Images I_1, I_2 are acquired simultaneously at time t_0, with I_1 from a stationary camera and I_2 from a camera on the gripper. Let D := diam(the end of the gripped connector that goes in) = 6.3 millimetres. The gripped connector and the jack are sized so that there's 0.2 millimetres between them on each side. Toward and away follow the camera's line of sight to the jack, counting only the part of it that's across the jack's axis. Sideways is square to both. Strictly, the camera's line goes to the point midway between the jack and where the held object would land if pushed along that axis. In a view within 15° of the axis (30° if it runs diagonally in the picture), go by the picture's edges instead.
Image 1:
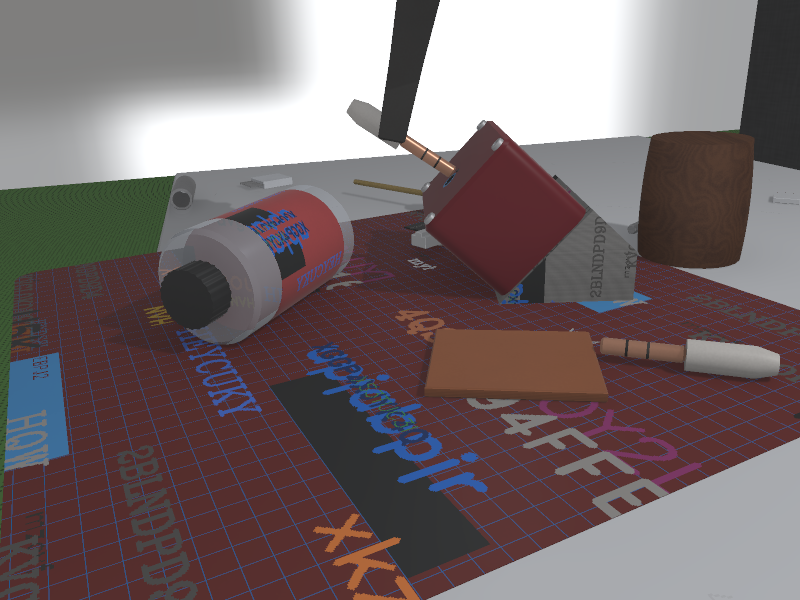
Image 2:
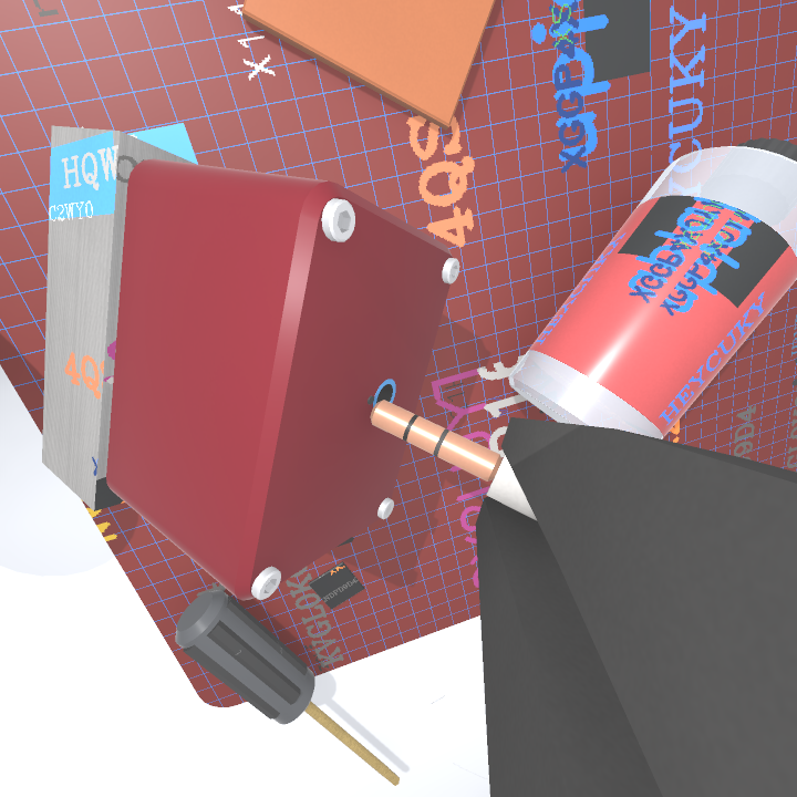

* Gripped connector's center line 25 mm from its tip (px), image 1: (410,145)
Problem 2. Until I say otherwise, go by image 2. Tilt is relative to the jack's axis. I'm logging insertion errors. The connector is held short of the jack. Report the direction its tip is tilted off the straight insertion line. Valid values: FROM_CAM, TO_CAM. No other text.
TO_CAM
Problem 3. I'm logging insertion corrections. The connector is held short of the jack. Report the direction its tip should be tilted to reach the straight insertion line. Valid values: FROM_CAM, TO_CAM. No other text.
FROM_CAM
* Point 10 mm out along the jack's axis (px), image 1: (434,166)
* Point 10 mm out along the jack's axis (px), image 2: (420,412)
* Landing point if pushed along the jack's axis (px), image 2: (373,409)
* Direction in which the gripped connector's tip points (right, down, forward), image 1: [0.84, 0.53, 0.09]
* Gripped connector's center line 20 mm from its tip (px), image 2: (454,448)
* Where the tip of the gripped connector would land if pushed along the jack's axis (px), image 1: (454,173)
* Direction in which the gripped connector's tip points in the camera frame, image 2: [-0.87, -0.41, 0.28]
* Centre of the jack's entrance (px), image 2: (384,397)
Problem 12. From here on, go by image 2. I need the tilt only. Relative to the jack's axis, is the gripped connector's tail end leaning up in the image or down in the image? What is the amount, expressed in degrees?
2 degrees down
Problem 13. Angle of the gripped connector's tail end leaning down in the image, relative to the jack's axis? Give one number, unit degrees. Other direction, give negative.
2
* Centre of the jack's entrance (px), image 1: (449,180)
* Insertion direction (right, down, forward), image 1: [0.75, 0.62, 0.23]
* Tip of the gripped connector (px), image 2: (375,410)
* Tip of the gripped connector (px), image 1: (453,172)
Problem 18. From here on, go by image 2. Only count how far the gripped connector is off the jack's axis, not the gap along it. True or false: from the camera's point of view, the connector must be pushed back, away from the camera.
True
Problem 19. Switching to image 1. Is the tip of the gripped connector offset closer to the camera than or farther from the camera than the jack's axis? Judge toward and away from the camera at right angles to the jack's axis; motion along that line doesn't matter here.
Farther
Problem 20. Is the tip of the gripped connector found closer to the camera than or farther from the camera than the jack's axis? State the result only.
Farther
